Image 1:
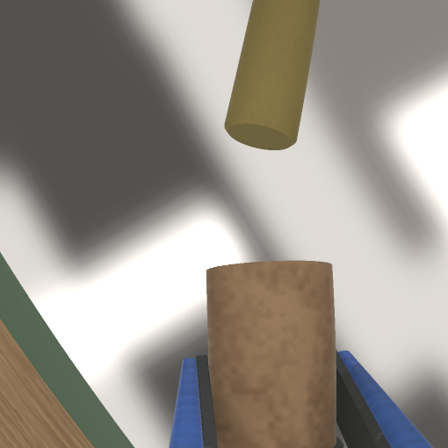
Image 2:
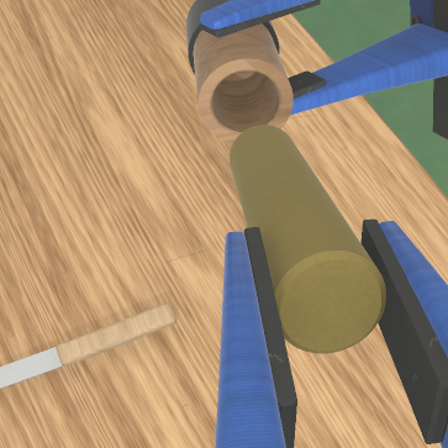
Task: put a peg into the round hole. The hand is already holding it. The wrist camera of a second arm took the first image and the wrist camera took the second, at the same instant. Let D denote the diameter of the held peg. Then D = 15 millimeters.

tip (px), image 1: (259, 137)
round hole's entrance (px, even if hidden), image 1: (269, 268)
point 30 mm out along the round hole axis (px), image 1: (260, 123)
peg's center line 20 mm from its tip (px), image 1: (276, 54)
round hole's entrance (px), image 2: (246, 102)
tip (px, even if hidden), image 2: (262, 156)
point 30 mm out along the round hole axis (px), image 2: (260, 163)
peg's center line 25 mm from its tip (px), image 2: (278, 191)
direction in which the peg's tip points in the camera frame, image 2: [-0.02, -0.18, 0.98]
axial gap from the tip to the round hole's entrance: 26.4 mm
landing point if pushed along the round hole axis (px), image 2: (249, 104)
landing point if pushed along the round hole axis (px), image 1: (267, 268)
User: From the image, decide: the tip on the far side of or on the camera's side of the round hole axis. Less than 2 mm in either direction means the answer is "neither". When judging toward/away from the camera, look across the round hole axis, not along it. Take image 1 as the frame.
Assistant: neither
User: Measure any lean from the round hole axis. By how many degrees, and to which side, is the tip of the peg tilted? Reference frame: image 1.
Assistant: 15° to the left
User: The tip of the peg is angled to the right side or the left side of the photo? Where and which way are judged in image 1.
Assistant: It is angled to the left side.
